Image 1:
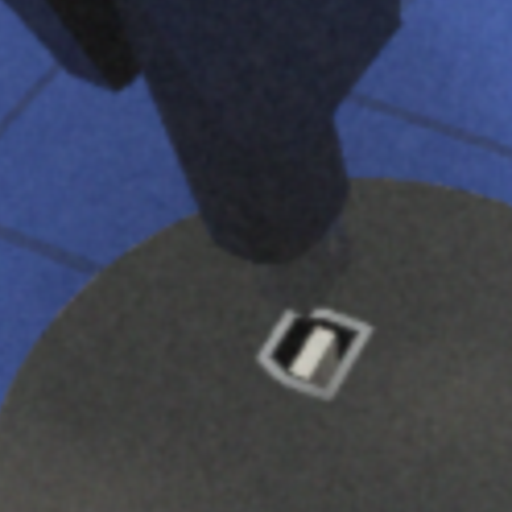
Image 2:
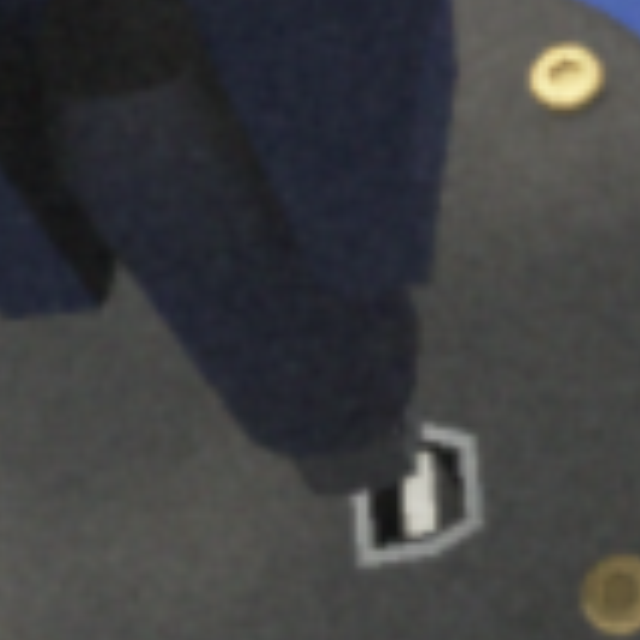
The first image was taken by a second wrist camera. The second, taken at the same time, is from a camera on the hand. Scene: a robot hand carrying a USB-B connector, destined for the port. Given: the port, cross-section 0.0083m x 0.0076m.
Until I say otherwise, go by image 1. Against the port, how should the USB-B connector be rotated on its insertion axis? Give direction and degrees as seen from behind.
Anticlockwise 7°
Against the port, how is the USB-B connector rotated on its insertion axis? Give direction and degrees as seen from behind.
Clockwise 7°
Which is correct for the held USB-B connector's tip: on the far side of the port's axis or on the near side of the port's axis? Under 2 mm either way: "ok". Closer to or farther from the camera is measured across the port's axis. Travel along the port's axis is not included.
ok
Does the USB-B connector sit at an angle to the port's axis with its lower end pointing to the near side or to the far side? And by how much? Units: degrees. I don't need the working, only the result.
4° to the far side
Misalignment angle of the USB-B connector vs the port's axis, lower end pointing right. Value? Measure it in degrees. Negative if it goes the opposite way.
6
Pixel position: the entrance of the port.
(312,348)
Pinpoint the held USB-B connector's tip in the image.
(301,276)
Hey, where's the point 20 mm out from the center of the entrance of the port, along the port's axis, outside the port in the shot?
(296,230)
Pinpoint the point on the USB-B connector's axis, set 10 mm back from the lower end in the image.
(282,219)
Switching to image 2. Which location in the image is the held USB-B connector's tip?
(370,441)
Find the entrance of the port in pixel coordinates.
(415,490)
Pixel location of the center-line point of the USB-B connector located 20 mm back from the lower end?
(295,307)
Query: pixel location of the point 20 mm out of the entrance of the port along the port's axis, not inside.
(341,412)
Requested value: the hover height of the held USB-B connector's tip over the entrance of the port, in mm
13
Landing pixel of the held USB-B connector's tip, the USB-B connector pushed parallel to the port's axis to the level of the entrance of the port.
(416,489)
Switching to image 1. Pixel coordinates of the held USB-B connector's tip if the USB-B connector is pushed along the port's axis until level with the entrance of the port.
(311,348)
